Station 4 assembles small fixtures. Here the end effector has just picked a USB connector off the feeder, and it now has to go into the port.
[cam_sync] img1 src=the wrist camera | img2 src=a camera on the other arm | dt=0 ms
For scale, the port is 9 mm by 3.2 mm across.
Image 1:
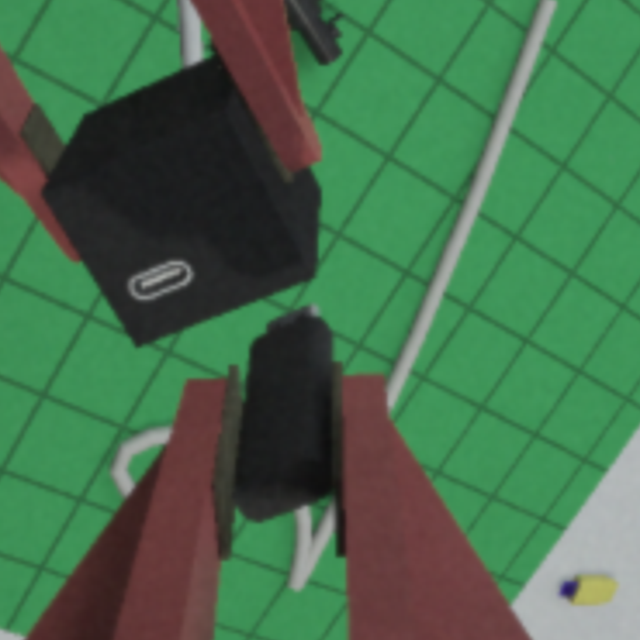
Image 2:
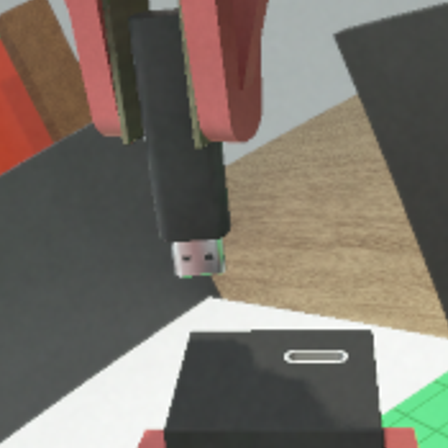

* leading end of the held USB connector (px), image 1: [293, 318]
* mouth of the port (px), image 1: [160, 280]
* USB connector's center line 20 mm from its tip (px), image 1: [288, 389]
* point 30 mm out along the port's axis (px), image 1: [127, 393]
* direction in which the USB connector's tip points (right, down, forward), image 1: [-0.03, -0.51, 0.86]
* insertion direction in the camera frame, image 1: [-0.01, -0.58, 0.81]
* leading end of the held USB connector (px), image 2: [201, 272]
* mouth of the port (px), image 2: [316, 356]
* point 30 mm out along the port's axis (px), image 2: [315, 174]
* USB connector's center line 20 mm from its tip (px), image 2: [185, 156]
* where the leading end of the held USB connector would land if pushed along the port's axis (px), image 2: [205, 332]
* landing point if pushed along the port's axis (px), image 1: [296, 280]
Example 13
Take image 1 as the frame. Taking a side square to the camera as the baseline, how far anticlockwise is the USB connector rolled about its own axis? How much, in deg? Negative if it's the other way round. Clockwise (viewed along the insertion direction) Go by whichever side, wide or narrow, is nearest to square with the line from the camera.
29
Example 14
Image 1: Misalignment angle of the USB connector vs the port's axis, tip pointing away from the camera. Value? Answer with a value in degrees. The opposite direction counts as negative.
5
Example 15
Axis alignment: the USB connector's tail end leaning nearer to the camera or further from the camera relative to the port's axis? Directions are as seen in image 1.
nearer
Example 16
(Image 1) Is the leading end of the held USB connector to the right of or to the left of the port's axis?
right
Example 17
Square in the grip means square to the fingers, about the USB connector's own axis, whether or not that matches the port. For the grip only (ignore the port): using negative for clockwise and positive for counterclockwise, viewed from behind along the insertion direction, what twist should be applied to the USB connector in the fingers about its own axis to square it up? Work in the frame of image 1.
-23°
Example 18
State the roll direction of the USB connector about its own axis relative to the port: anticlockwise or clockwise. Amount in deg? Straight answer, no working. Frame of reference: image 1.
1° anticlockwise
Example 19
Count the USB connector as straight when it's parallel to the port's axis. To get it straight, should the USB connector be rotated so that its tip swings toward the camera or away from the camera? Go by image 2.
Toward the camera
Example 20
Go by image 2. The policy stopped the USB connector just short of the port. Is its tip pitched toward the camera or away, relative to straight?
Its tip is pitched away from the camera.
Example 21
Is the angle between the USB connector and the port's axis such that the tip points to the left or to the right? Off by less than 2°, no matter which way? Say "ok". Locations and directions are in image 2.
right
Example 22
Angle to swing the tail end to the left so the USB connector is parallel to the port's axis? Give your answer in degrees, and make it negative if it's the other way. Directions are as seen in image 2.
-3
